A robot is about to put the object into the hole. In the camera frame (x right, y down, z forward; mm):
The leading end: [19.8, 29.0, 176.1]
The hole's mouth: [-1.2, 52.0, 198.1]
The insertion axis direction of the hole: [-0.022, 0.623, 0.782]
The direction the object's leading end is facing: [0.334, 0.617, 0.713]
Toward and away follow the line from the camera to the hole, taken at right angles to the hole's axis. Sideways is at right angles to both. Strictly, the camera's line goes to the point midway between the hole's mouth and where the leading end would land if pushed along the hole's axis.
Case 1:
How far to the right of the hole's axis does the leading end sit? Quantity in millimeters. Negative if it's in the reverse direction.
+19
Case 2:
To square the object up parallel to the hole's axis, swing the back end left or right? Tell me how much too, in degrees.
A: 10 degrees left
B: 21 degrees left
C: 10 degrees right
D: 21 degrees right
D
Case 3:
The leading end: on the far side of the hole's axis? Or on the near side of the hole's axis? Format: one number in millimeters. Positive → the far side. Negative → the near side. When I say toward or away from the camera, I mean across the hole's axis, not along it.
+7
